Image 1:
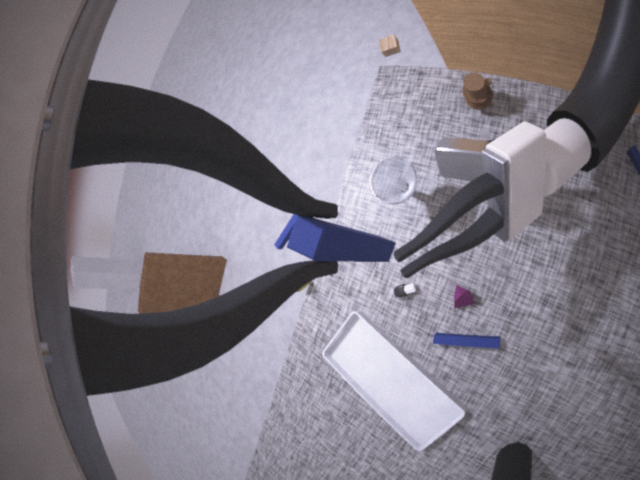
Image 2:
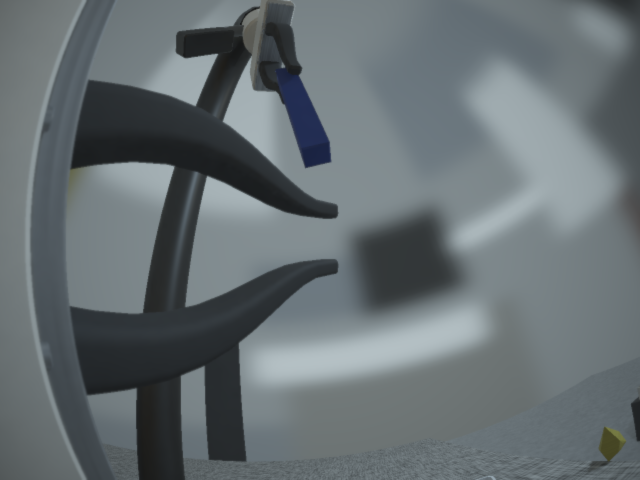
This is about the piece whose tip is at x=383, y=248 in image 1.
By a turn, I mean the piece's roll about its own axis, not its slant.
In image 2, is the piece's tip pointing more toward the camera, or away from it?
Toward
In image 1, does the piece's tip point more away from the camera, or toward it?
Away
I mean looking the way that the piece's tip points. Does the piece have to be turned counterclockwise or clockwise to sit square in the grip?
Counterclockwise
